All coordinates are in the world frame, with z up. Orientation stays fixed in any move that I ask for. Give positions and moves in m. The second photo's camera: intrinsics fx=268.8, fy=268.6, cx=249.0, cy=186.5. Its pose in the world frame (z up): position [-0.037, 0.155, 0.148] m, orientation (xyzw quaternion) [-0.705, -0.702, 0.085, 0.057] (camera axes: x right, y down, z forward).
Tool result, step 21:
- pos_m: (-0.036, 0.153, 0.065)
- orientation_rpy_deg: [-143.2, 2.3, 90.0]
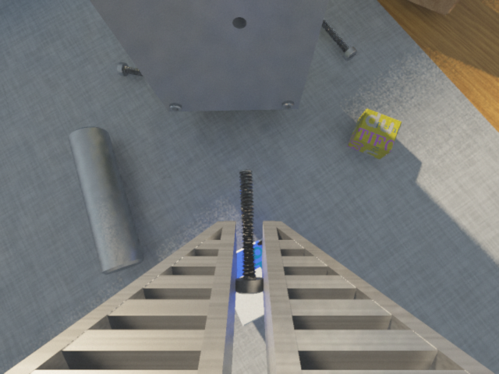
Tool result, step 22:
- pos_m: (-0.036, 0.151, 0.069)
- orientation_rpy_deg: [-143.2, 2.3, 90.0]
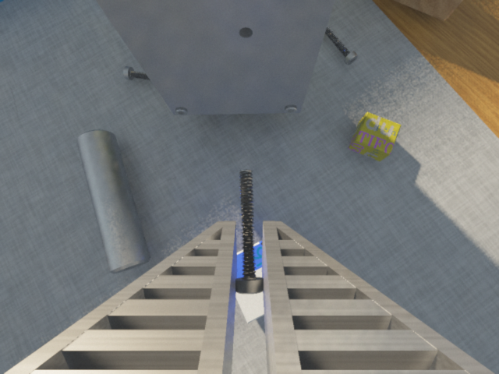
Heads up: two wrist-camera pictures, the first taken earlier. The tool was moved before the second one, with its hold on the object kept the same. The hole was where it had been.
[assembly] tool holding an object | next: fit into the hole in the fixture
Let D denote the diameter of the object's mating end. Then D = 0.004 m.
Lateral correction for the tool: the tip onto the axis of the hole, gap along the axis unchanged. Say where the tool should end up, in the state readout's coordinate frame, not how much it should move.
(-0.036, 0.151, 0.071)

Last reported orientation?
[-143.2, 2.3, 90.0]

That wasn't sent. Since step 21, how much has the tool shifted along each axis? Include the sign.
(0.000, -0.002, 0.004)
